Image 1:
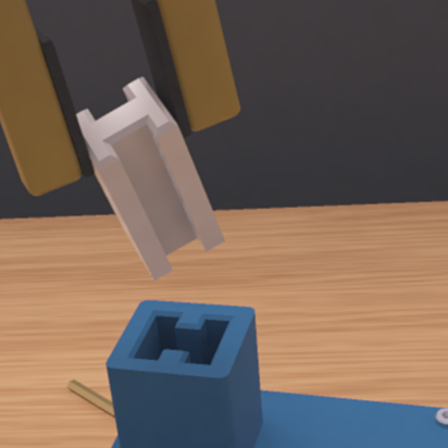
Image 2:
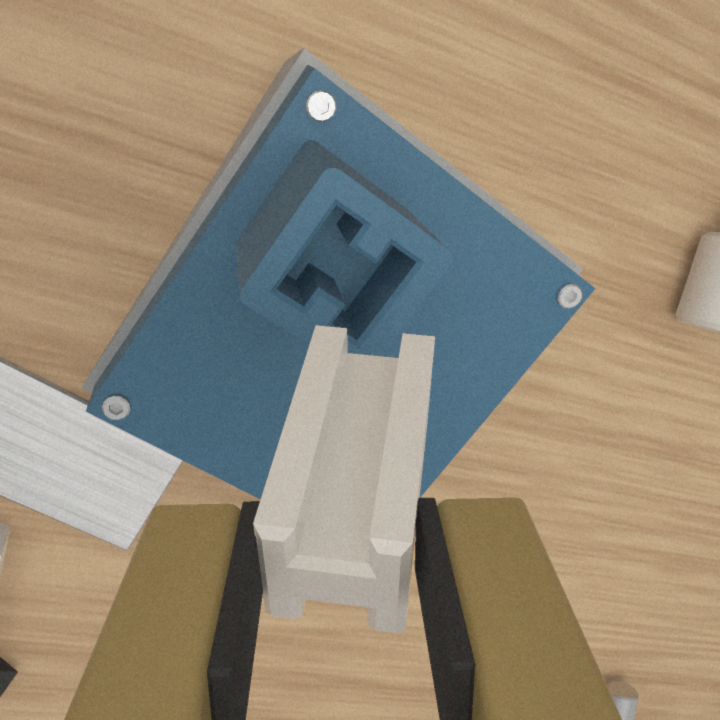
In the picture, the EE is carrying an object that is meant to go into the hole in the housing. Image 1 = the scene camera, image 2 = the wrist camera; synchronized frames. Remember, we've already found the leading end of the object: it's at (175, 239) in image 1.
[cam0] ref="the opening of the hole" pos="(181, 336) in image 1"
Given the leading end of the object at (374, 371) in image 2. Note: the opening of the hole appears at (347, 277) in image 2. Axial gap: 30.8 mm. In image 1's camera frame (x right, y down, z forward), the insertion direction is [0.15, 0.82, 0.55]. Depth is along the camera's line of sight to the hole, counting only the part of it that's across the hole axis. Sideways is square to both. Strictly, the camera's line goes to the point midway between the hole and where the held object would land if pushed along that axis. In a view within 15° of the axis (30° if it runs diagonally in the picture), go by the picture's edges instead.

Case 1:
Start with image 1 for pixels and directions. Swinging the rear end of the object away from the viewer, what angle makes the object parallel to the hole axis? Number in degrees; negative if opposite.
+20
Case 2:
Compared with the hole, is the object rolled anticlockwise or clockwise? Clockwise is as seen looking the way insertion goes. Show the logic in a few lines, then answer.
Across its tip, its midline runs from (145, 255) to (205, 222)
Matched to the hole, that would run from (143, 239) to (207, 238)
So it's rolled about 37° anticlockwise
Answer: Anticlockwise
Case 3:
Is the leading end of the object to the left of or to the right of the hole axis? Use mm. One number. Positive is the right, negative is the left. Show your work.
Tip at (175, 239), hole at (181, 336)
Gap along the axis ≈ 30.8 mm
Pushed straight in, it lands at (187, 348)
Its miss has a component of 4.7 px to the right
Scale that way ≈ 4.07 px/mm
Offset = 4.7 / 4.07 = 1.2 mm
Answer: +1.2
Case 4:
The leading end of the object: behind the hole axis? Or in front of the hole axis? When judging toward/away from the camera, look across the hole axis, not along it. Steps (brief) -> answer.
Image 1: tip at (175, 239), hole at (181, 336)
Image 2: tip at (374, 371), hole at (347, 277)
Let g be the gap along the axis, d the offset away from image 1's camera, and s the offset to the right in image 1
s ≈ 1.2 mm
In image 1 it looks 22.4 mm out along the axis: 0.83 g + 0.56 d = 22.4
In image 2 it looks 15.2 mm out along the axis: 0.34 g - 0.69 d + 0.63 s = 15.2
Solving: g = 30.9 mm, d = -5.7 mm
Answer: In front
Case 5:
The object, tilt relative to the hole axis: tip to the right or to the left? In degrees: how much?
12° right
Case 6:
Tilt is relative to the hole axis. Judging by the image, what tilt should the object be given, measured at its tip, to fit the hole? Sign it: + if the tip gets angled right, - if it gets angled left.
-12°
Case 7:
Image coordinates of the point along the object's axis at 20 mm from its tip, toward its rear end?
(148, 182)
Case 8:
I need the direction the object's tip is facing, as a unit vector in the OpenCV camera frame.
[0.36, 0.54, 0.76]
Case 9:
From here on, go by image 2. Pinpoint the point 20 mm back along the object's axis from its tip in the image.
(356, 465)
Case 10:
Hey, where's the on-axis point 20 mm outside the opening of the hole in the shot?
(366, 313)
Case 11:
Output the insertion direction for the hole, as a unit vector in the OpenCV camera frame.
[-0.17, -0.40, 0.90]
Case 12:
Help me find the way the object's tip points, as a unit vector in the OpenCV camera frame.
[0.14, -0.63, 0.76]
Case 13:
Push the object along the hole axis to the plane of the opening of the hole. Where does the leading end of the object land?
(345, 305)
